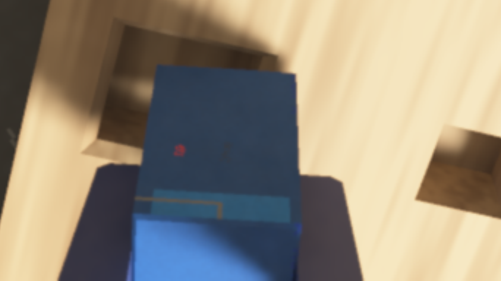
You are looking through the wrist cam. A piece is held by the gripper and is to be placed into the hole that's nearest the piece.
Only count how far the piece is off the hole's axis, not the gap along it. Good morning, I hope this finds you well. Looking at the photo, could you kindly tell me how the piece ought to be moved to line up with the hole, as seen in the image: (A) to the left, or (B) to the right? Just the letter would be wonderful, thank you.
A
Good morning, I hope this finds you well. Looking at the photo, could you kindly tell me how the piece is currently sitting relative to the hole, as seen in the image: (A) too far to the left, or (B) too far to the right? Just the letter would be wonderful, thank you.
B
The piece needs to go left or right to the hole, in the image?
Left
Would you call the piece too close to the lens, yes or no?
No
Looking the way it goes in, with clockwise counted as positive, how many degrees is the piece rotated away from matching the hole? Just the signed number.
-11
